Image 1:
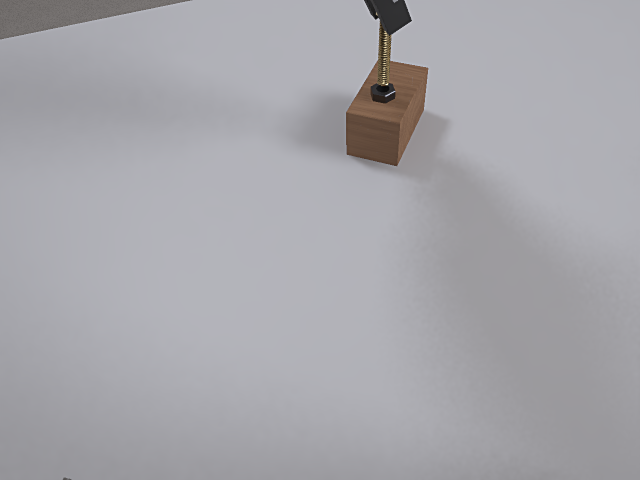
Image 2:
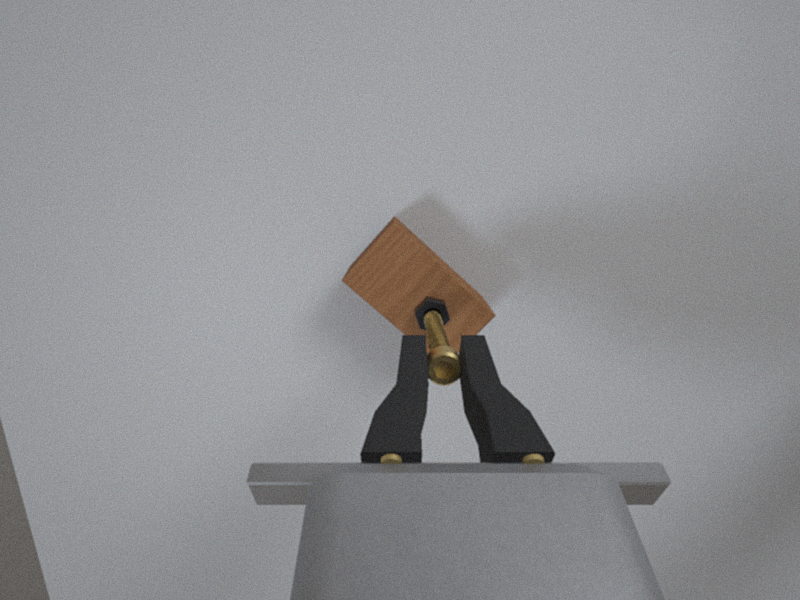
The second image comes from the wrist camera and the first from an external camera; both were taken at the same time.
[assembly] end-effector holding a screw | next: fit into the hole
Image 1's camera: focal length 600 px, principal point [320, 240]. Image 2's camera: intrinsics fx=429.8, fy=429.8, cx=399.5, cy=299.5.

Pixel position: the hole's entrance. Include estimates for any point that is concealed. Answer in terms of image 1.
[382, 88]
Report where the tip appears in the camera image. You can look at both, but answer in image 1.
[383, 82]
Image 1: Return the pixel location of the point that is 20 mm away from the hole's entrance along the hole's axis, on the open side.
[384, 61]
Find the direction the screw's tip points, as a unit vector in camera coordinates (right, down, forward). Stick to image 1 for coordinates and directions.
[0.04, 0.66, 0.75]
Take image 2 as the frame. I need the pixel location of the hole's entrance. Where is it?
[432, 316]
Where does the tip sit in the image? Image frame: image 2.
[432, 319]
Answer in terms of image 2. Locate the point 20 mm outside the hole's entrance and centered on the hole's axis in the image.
[436, 331]
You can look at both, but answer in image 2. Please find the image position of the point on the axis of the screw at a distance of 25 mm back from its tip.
[437, 338]
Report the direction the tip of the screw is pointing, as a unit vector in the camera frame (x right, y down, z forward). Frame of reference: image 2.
[0.00, -0.27, 0.96]
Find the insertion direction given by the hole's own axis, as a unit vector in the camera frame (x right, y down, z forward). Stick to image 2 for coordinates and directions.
[0.00, -0.27, 0.96]
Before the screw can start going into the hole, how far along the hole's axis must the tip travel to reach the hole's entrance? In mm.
4.4 mm
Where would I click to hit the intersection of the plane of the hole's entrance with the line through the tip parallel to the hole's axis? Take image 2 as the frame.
[431, 316]
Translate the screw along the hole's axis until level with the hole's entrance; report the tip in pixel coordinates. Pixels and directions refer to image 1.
[382, 88]
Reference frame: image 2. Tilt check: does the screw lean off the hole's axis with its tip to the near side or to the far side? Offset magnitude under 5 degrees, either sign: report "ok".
ok
